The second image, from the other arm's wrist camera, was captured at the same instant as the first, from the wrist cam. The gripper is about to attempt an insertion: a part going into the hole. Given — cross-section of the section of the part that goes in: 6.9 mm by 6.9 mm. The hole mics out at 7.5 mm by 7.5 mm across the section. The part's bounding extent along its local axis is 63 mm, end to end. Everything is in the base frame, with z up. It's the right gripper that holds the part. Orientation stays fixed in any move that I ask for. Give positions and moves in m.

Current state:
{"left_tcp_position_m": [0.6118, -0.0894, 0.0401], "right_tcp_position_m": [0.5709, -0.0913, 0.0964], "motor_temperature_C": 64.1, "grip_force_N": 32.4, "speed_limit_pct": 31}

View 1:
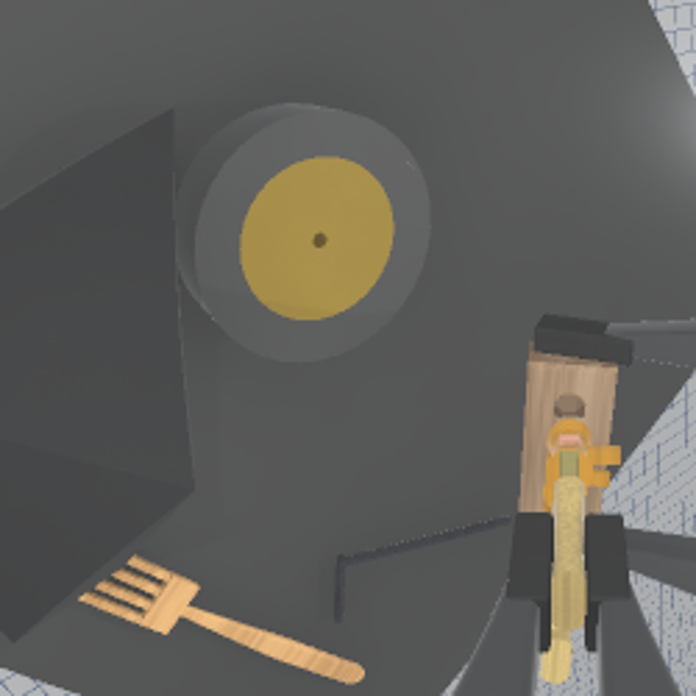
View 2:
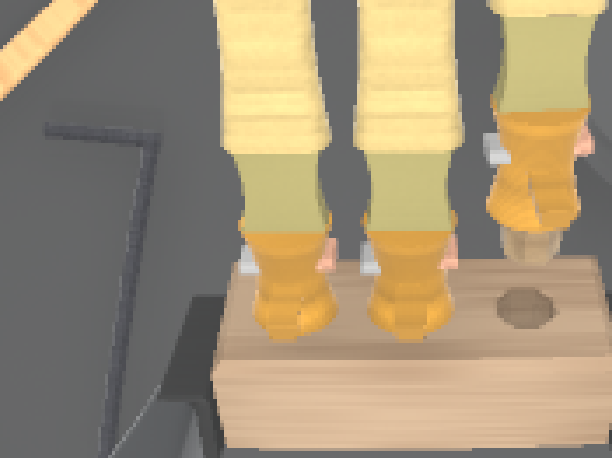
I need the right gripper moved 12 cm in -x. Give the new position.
[0.4509, -0.0913, 0.0964]
